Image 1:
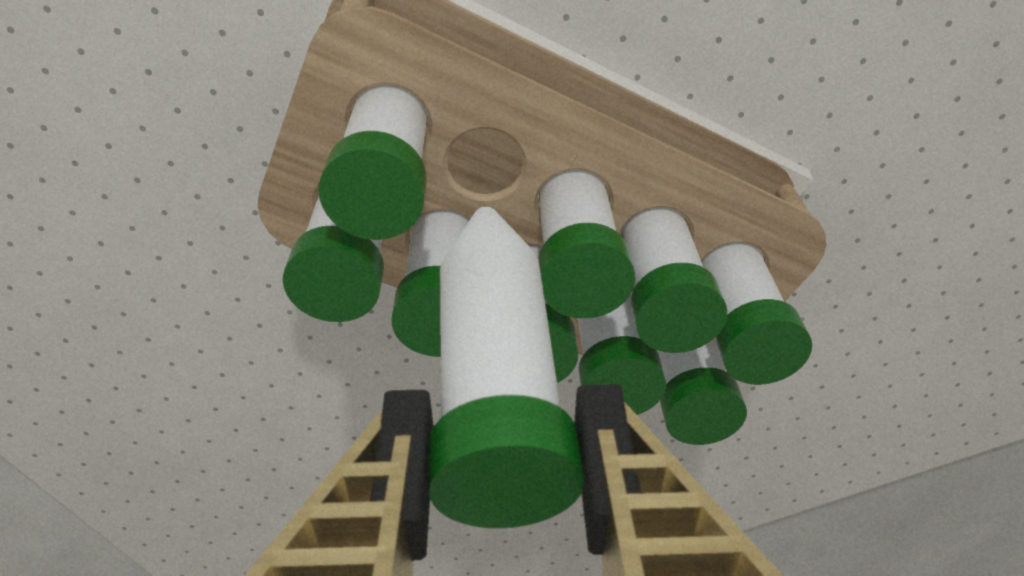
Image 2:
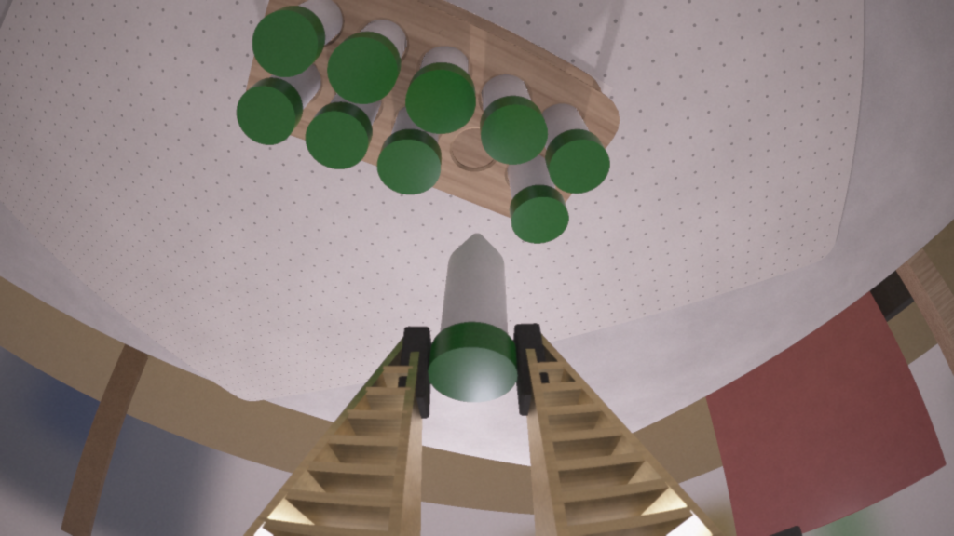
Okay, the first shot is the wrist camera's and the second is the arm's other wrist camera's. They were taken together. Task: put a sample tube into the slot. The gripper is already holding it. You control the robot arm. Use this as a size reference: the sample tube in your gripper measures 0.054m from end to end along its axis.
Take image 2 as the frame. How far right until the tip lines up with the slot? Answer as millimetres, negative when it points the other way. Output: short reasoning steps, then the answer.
Tip at (477, 238), slot at (475, 150)
Gap along the axis ≈ 38.3 mm
Pushed straight in, it lands at (474, 174)
Its miss has a component of 2.4 px left
Scale that way ≈ 2.67 px/mm
Offset = 2.4 / 2.67 = 0.9 mm
Answer: 0.9
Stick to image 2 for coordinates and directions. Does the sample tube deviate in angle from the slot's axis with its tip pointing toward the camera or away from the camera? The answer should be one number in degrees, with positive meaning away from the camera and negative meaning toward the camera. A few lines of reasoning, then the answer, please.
Tip at (477, 238)
50 mm back along its center line: (473, 361)
If it were straight, that would be at (483, 375)
The difference has a component of 13.3 px toward the camera
At about 2.38 px/mm, that's 13.3 / 2.38 = 5.6 mm
Its tail end leans asin(5.6 / 50) = 6° that way, so its tip points away from the camera
Answer: 6
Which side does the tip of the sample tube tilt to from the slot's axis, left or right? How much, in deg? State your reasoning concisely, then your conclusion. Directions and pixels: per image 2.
Tip at (477, 238)
50 mm back along its center line: (473, 361)
If it were straight, that would be at (483, 375)
The difference has a component of 9.6 px left
At about 4.39 px/mm, that's 9.6 / 4.39 = 2.2 mm
Its tail end leans asin(2.2 / 50) = 3° that way, so its tip points right
Answer: Right, 3 degrees
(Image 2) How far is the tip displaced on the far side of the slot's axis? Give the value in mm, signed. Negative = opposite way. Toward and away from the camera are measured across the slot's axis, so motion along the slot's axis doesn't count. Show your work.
Image 2: tip at (477, 238), slot at (475, 150)
Image 1: tip at (485, 215), slot at (485, 165)
Let g be the gap along the axis, d the offset away from image 2's camera, and s the offset to the right in image 2
s ≈ -0.9 mm
In image 2 it looks 27.4 mm out along the axis: 0.47 g + 0.88 d + 0.01 s = 27.4
In image 1 it looks 8.8 mm out along the axis: 0.48 g - 0.88 d + 0.06 s = 8.8
Solving: g = 38.2 mm, d = 10.8 mm
Answer: 10.8
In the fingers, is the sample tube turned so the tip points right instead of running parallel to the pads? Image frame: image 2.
Yes
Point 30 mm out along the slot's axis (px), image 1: (484, 240)
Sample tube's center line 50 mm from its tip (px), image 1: (504, 459)
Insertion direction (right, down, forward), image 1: [-0.03, -0.61, 0.79]
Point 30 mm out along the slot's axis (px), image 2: (477, 194)
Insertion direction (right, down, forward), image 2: [-0.03, -0.69, 0.73]
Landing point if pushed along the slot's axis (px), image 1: (485, 120)
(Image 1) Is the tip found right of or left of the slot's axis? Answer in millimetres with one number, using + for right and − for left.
0.1
